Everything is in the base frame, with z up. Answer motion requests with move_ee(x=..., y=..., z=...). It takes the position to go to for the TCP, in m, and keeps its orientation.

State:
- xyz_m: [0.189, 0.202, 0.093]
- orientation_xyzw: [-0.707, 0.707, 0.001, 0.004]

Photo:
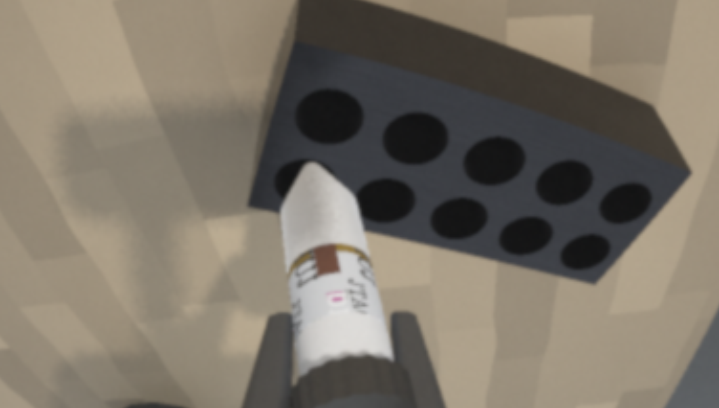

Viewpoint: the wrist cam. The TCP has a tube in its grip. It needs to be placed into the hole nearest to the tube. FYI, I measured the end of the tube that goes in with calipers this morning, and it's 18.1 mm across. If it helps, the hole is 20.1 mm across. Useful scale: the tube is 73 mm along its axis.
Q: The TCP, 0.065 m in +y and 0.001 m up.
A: move_ee(x=0.189, y=0.267, z=0.094)
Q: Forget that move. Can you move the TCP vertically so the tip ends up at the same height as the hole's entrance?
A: move_ee(x=0.189, y=0.202, z=0.067)
